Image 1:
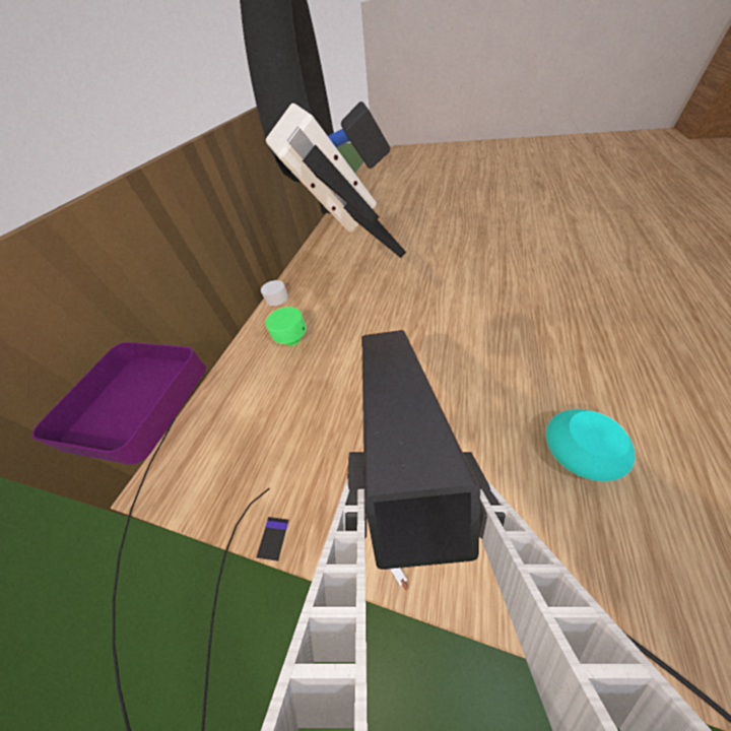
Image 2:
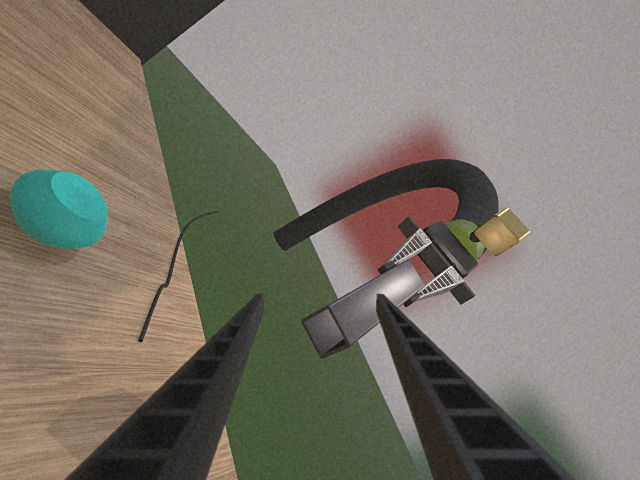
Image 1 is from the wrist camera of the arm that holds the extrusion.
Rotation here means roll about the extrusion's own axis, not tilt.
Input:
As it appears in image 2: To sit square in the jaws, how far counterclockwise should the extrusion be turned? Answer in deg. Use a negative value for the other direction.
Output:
8

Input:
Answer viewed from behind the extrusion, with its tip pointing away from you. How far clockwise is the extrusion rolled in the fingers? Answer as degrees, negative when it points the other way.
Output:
-8

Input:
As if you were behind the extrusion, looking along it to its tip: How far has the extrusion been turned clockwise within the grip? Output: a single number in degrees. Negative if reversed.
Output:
-8

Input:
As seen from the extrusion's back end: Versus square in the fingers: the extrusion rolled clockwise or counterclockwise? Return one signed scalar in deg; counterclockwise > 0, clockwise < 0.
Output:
8
